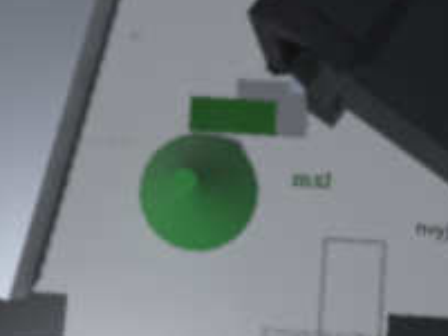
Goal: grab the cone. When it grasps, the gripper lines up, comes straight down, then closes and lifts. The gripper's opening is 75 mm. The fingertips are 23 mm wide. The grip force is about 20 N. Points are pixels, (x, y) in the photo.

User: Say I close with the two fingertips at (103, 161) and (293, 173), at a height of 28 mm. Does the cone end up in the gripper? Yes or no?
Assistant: Yes
